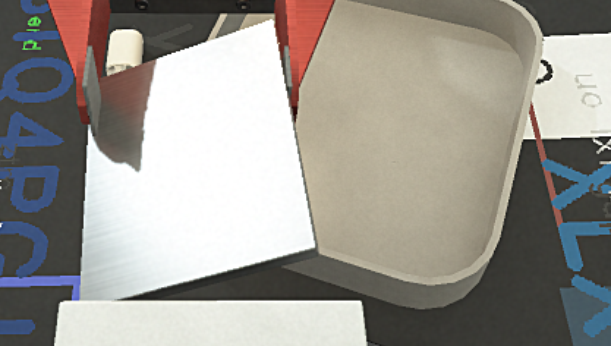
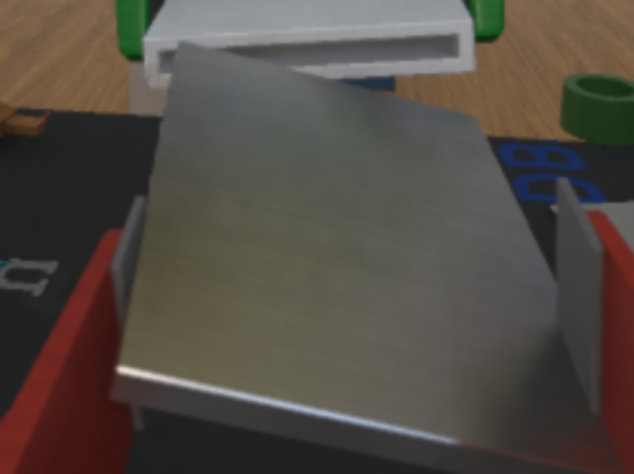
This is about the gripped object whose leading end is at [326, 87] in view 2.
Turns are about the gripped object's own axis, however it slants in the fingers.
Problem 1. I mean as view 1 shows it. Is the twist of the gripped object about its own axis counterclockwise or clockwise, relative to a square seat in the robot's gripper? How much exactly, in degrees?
21° counterclockwise

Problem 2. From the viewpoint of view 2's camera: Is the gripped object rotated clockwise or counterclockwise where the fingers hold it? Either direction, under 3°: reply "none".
Clockwise
